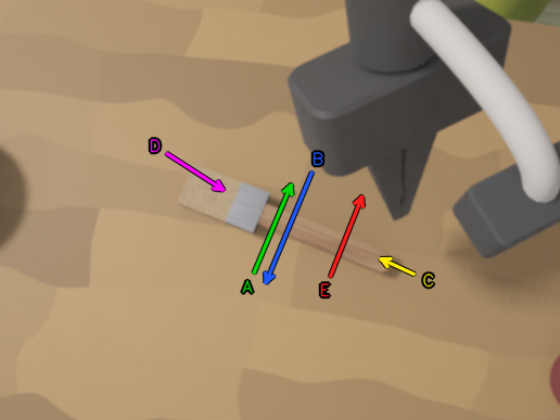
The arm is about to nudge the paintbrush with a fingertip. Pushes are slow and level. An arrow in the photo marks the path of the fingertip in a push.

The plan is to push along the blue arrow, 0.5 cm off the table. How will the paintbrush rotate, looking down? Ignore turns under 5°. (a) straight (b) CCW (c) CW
c
